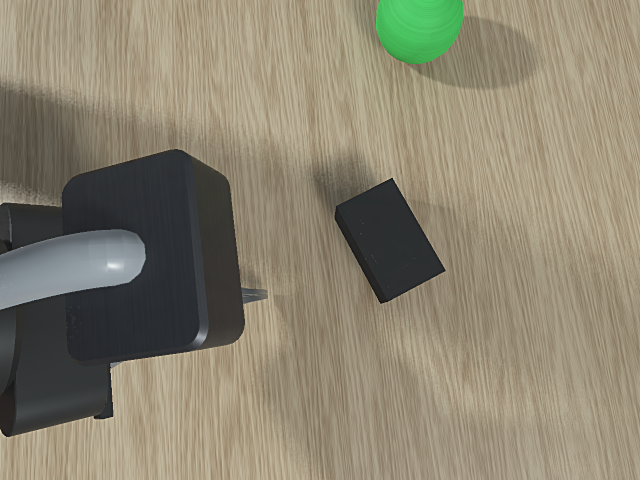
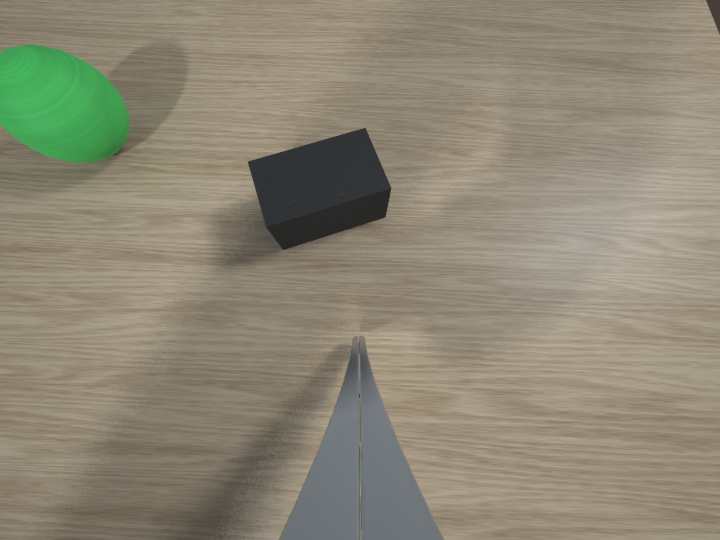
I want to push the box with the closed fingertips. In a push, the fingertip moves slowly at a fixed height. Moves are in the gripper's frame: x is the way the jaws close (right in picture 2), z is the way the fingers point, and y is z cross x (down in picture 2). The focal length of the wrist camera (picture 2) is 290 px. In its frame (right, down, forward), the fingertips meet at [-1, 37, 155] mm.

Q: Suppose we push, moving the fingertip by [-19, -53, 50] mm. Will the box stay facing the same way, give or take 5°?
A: Yes.

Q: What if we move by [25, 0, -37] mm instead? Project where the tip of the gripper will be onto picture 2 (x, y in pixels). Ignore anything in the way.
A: [419, 396]

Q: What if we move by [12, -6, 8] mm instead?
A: [380, 320]
